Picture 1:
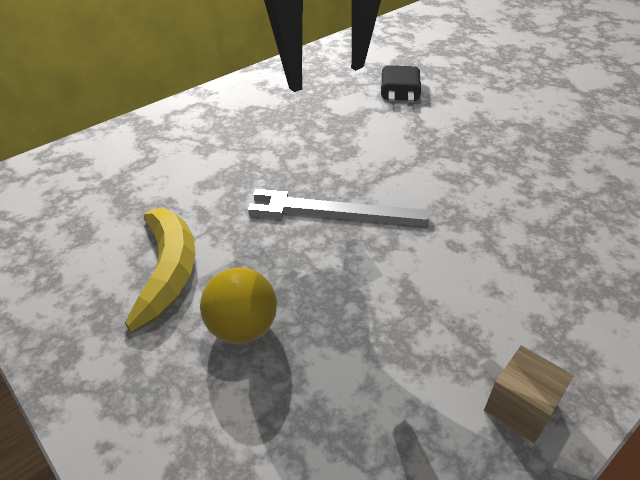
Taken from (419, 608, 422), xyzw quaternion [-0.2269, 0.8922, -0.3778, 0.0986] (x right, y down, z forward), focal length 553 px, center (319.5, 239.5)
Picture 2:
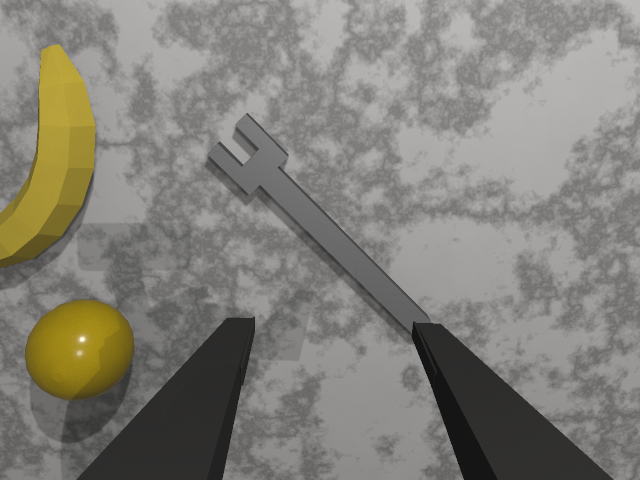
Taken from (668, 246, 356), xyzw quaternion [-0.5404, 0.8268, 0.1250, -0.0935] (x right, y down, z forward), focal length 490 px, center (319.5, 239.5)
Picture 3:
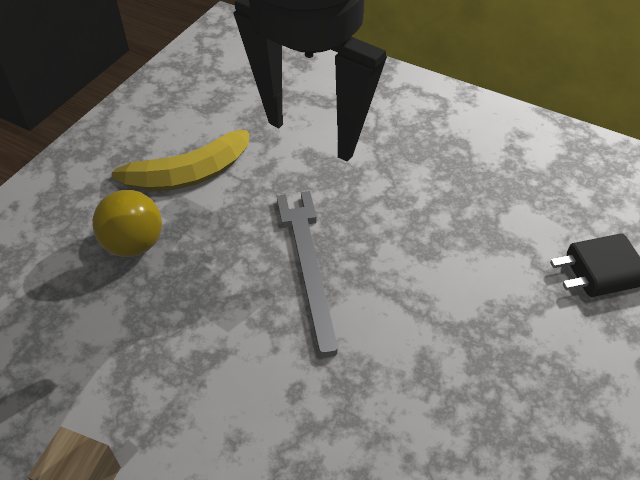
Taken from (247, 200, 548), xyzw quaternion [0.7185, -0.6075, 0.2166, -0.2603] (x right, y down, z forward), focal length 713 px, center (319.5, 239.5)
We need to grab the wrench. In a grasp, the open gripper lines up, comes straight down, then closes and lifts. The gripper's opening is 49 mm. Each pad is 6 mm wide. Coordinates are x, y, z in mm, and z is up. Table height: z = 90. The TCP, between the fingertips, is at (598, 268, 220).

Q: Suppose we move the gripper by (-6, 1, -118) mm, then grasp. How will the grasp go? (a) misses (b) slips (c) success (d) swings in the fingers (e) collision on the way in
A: a
